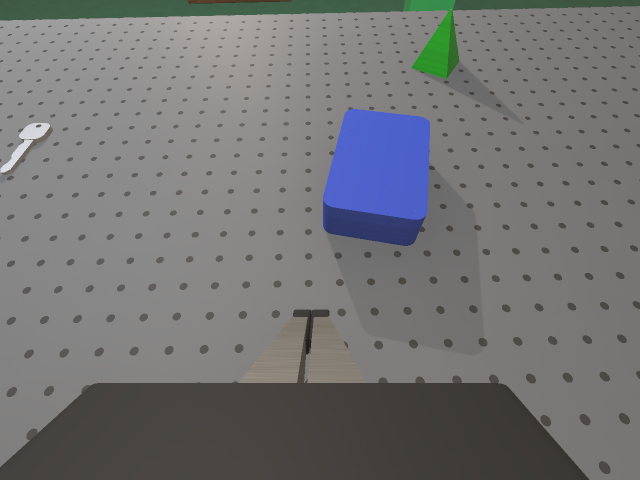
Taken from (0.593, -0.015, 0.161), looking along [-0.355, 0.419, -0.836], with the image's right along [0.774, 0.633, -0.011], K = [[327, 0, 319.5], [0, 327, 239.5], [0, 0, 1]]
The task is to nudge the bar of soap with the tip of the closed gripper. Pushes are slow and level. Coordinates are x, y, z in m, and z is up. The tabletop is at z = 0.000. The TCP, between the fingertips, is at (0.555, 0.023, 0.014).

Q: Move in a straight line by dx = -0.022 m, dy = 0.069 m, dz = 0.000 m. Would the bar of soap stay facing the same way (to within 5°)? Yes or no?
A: Yes

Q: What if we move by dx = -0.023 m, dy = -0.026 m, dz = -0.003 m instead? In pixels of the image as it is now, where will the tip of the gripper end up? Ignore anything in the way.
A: (239, 330)

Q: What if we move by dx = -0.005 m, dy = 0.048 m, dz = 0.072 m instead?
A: (381, 131)
